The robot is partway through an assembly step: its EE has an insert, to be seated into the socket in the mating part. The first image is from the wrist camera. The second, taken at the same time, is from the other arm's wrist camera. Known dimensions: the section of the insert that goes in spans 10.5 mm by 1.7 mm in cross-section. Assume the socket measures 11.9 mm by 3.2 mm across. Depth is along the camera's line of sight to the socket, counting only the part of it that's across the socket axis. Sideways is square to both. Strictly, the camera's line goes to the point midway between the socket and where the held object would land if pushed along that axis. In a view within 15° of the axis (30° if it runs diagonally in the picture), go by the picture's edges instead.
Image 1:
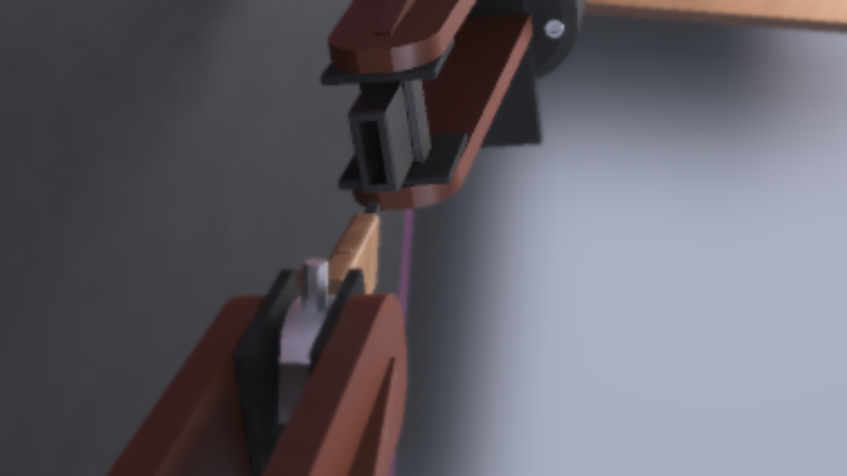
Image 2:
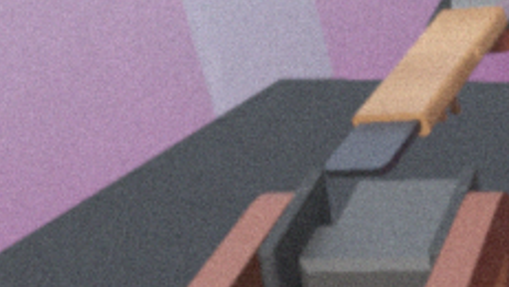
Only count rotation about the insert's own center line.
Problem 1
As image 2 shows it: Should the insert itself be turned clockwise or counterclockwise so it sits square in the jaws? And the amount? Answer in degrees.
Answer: Clockwise, 6 degrees
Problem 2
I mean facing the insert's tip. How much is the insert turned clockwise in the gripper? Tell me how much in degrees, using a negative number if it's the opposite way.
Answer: -6
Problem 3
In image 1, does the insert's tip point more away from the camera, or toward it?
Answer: Away
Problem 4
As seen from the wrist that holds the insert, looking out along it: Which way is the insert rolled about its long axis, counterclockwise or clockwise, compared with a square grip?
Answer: Clockwise
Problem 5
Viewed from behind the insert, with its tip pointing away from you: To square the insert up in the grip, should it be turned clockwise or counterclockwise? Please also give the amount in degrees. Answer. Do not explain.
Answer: Counterclockwise, 6 degrees
